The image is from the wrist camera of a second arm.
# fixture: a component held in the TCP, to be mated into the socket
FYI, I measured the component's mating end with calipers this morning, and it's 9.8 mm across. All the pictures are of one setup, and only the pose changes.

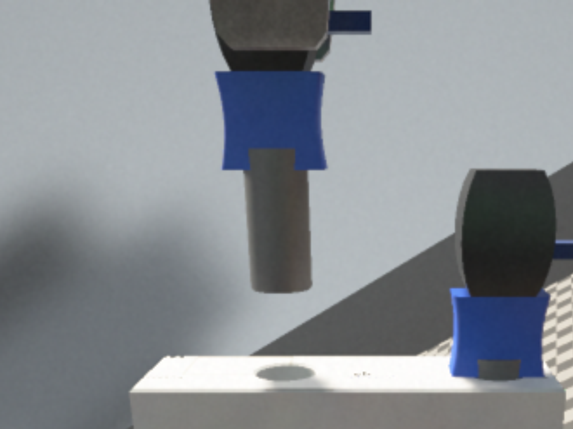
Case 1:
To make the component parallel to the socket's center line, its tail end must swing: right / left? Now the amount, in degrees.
0°
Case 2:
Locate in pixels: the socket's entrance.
(285, 371)

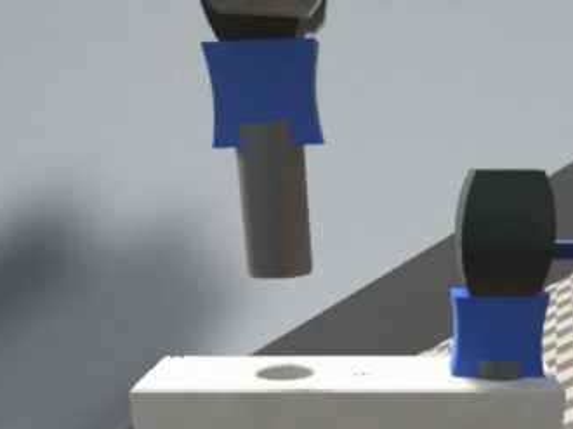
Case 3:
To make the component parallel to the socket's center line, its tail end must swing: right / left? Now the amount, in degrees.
right, 2°
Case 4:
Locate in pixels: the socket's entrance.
(285, 371)

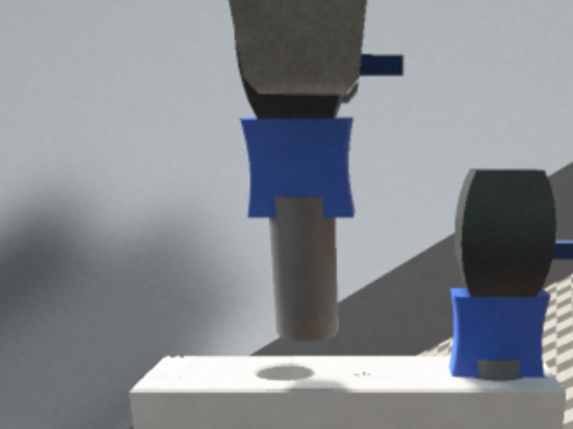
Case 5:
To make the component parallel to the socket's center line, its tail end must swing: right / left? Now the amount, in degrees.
0°
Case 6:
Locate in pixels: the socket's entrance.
(285, 371)
